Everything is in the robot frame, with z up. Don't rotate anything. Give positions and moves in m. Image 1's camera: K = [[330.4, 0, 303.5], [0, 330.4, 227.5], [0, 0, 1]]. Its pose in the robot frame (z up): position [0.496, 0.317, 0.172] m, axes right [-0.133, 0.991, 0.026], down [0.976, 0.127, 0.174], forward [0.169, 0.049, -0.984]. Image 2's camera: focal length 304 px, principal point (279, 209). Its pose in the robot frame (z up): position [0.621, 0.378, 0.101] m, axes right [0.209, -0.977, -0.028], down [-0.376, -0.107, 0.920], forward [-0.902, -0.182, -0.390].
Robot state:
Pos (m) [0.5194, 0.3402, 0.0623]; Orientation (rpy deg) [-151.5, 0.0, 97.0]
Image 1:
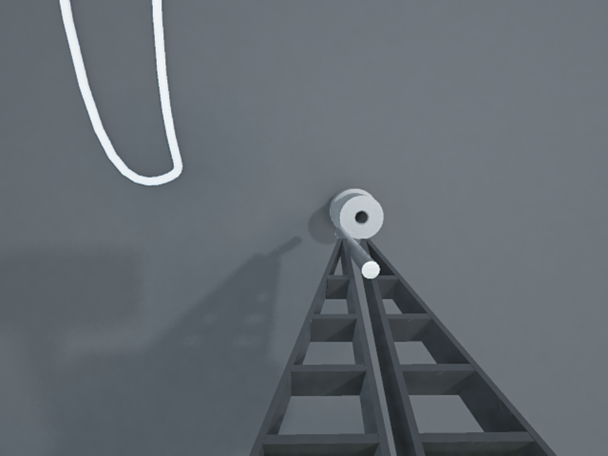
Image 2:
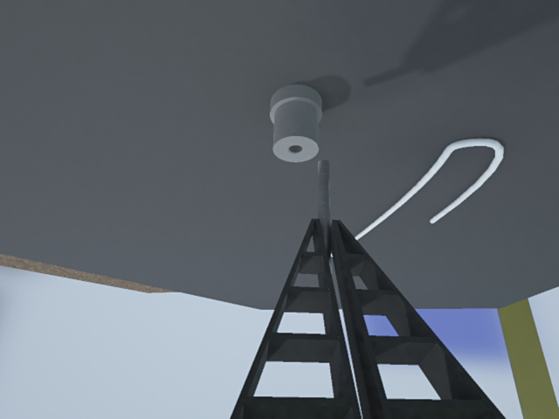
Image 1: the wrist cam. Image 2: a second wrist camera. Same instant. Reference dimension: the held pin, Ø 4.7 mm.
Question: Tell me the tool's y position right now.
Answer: 0.3402 m

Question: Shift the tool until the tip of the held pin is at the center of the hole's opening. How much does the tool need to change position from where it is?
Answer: [-0.0063, 0.0101, -0.0087]
